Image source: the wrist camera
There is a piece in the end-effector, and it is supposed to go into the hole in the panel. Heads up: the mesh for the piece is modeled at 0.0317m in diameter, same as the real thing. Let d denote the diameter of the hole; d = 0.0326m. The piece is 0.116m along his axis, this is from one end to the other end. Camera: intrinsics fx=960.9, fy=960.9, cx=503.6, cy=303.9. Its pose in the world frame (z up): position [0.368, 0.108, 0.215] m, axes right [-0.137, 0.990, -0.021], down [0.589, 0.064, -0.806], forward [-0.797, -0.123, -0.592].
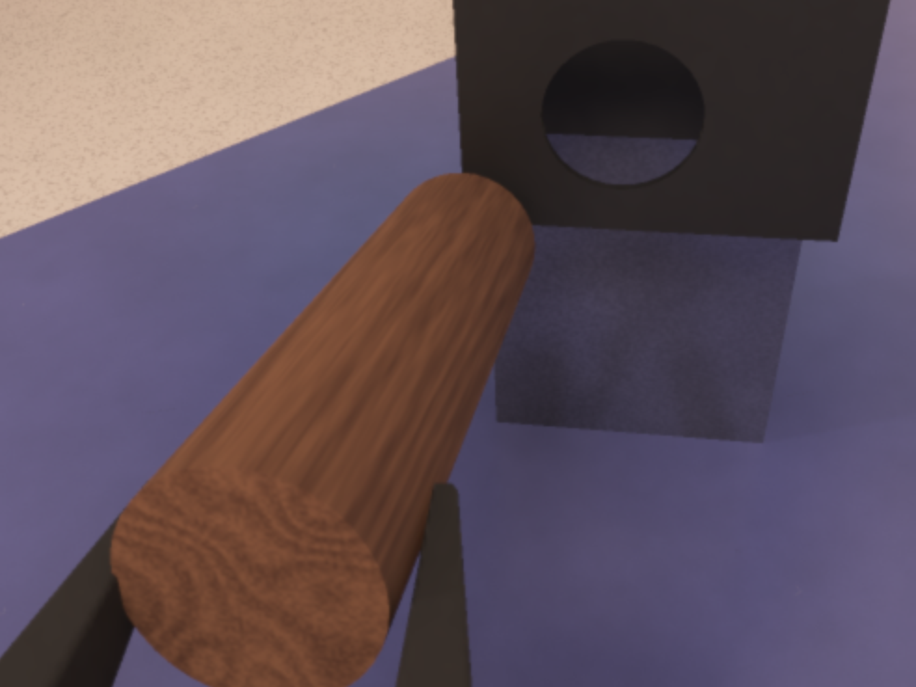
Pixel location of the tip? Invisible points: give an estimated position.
(463, 243)
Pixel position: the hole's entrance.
(622, 118)
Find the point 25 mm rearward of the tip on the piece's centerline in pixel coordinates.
(437, 285)
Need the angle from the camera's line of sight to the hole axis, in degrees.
25
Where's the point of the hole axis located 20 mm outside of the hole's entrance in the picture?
(617, 165)
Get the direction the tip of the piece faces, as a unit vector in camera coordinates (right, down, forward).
[0.16, -0.38, 0.91]
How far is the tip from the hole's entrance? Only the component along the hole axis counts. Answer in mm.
5.1 mm
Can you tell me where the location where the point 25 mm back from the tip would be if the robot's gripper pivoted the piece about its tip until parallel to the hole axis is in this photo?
(441, 311)
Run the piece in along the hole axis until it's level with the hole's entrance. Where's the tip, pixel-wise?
(467, 231)
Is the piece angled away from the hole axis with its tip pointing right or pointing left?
right
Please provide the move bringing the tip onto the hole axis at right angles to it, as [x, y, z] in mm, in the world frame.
[0.0, 32.8, 28.7]
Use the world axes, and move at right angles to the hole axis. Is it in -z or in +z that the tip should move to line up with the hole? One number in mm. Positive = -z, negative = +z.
-28.7
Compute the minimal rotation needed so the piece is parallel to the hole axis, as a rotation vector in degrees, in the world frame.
[0, 13, 1]
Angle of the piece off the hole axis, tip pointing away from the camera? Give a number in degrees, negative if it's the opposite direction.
13
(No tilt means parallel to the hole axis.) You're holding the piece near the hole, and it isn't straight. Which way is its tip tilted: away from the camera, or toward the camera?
away
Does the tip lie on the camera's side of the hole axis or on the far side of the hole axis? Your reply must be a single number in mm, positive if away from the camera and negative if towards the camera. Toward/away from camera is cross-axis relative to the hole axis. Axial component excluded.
34.4
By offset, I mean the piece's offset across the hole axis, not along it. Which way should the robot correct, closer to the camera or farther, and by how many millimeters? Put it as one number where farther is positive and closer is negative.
-34.4 mm
